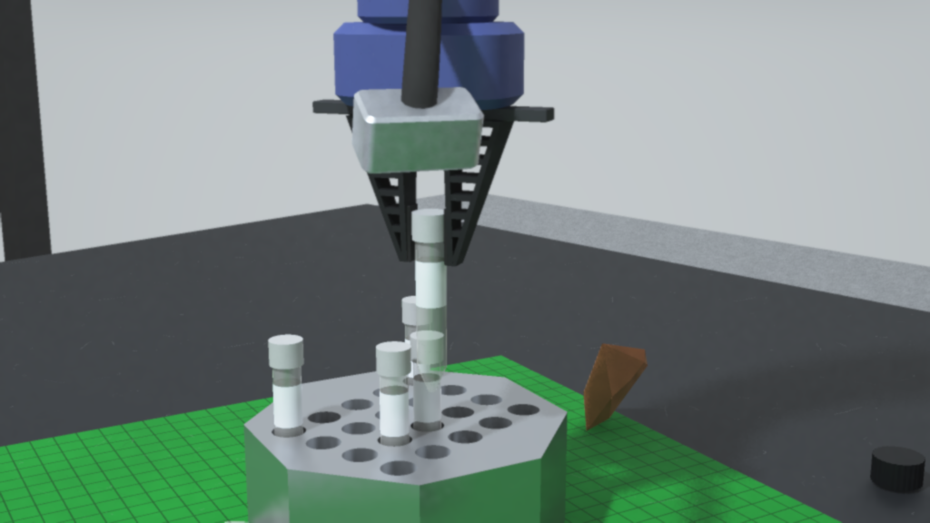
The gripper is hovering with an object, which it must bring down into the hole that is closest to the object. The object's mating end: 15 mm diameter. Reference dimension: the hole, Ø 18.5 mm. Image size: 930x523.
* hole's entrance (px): (433, 451)
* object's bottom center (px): (432, 391)
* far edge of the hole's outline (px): (433, 445)
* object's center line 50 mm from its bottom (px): (431, 295)
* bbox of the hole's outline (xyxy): [415, 445, 451, 459]
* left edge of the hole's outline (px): (415, 452)
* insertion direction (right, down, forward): [0.00, 0.97, 0.22]
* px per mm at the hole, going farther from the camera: 0.8
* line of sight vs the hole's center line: 68 degrees
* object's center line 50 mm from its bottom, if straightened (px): (431, 295)
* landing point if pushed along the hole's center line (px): (432, 451)
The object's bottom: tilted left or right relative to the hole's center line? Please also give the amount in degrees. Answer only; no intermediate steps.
0 degrees
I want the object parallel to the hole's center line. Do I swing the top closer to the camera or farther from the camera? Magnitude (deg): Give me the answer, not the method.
0 degrees
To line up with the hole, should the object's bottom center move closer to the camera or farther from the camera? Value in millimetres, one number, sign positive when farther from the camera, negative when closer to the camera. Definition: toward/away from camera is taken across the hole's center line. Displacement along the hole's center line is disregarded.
-1
